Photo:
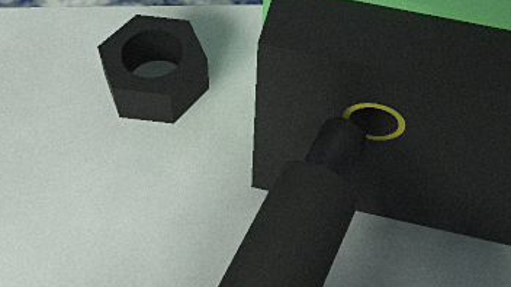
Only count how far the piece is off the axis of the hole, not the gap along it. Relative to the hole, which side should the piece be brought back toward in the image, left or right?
Right
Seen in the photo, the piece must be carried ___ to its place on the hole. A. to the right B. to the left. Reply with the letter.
A
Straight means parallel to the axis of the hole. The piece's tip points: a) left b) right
b
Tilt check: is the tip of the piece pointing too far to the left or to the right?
right
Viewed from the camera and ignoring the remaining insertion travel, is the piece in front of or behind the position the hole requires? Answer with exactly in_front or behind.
in_front
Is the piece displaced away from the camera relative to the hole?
No
